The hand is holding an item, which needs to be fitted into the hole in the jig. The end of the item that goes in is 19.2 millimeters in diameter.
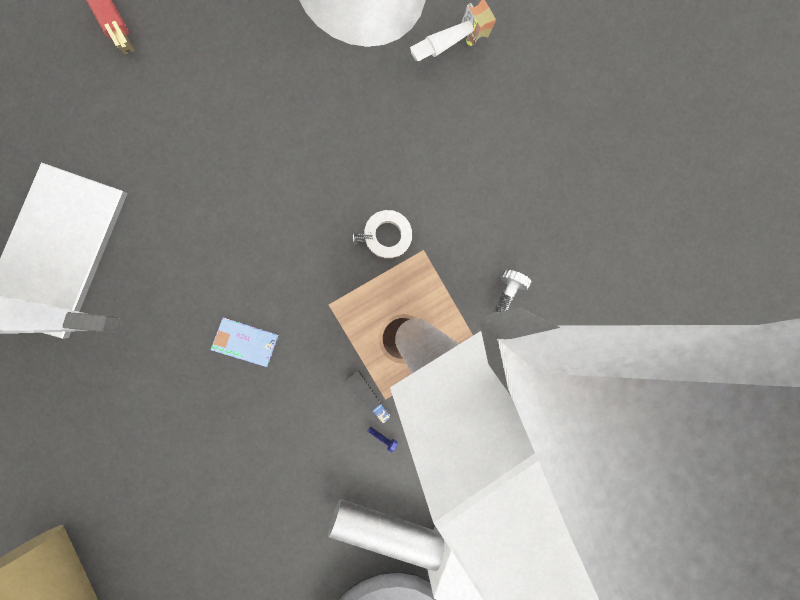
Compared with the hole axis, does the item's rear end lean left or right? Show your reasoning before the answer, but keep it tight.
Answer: Tip at (415, 338)
50 mm back along its center line: (450, 376)
If it were straight, that would be at (443, 357)
The difference has a component of 7.9 px right
At about 3.29 px/mm, that's 7.9 / 3.29 = 2.4 mm
Its rear end leans asin(2.4 / 50) = 3° that way, so its tip points left
So: Right
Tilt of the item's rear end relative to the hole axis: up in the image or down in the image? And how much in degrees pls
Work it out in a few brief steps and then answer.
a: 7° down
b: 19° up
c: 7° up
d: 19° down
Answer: Tip at (415, 338)
50 mm back along its center line: (450, 376)
If it were straight, that would be at (443, 357)
The difference has a component of 19.4 px down in the image
At about 3.39 px/mm, that's 19.4 / 3.39 = 5.7 mm
Its rear end leans asin(5.7 / 50) = 7° that way, so its tip points up in the image
So: a
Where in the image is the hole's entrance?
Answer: (403, 338)
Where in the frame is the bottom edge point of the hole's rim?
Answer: (403, 359)
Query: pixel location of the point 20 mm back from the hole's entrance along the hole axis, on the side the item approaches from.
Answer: (409, 344)
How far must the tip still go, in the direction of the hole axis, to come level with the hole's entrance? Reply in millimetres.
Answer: Can't tell exactly from nearly end-on: probably 0 to 14 mm. A look from the side would help.
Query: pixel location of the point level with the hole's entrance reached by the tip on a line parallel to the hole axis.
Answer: (413, 337)
